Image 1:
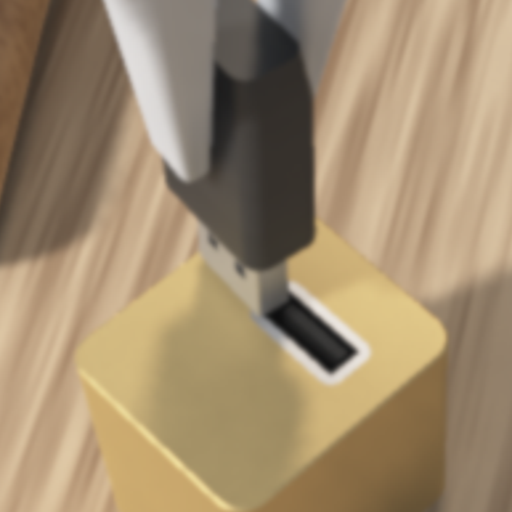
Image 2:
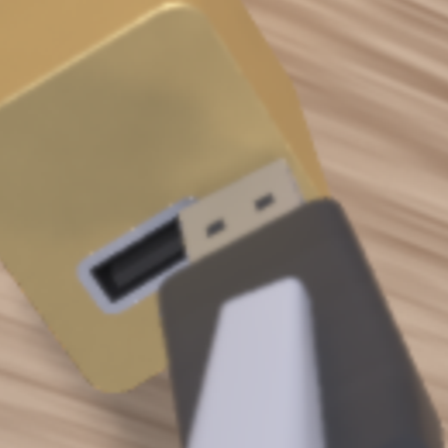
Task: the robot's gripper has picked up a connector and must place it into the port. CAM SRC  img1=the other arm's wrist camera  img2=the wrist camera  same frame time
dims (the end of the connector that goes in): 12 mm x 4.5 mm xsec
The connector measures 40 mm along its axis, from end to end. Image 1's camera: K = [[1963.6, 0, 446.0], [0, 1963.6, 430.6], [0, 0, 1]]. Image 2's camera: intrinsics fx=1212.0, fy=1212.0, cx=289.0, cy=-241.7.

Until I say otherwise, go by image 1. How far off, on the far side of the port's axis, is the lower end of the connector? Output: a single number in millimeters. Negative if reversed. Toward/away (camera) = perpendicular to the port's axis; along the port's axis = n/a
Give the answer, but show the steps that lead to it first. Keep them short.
Image 1: tip at (244, 277), port at (309, 332)
Image 2: tip at (239, 199), port at (151, 255)
Let g be the gap along the axis, d the offset away from image 1's camera, and s the offset to the right in image 1
s ≈ -6.8 mm
In image 1 it looks 7.1 mm out along the axis: 0.55 g + 0.84 d + 0.02 s = 7.1
In image 2 it looks 9.2 mm across the axis (right is positive): 0.99 d - 0.15 s = 9.2
Solving: g = 0.5 mm, d = 8.3 mm
=> +8.3
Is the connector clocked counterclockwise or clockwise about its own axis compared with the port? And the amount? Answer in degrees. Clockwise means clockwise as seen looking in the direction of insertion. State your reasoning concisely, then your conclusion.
Across its tip, its midline runs from (228, 286) to (259, 268)
Matched to the port, that would run from (229, 288) to (258, 267)
So it's rolled about 6° clockwise
=> 6 degrees clockwise
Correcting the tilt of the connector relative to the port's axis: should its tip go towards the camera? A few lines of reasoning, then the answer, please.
If it were straight, the connector would be seen about 35° from end-on
It's seen about 39° from end-on
Its tail end leans 39 - 35 = 4° away from the camera, so its tip points towards the camera
=> no
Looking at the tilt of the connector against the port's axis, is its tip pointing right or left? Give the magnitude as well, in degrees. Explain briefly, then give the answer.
Tip at (244, 277)
30 mm back along its center line: (232, 96)
If it were straight, that would be at (221, 114)
The difference has a component of 13.1 px right
At about 9.59 px/mm, that's 13.1 / 9.59 = 1.4 mm
Its tail end leans asin(1.4 / 30) = 3° that way, so its tip points left
=> 3 degrees left
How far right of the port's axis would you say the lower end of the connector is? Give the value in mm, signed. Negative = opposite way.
-6.8
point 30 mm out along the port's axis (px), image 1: (294, 173)
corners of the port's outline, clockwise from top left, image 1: (258, 312), (289, 289), (361, 352), (330, 376)
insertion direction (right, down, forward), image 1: [-0.01, 0.50, 0.86]
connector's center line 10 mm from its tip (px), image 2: (257, 259)
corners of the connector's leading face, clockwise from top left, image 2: (177, 210), (283, 155), (300, 189), (195, 244)
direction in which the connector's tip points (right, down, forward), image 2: [-0.21, -0.22, 0.95]
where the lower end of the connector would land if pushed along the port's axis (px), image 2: (238, 197)
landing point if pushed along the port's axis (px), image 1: (244, 280)
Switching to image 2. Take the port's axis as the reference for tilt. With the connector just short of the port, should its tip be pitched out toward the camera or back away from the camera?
Back away from the camera
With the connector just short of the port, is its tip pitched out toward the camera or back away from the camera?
Out toward the camera
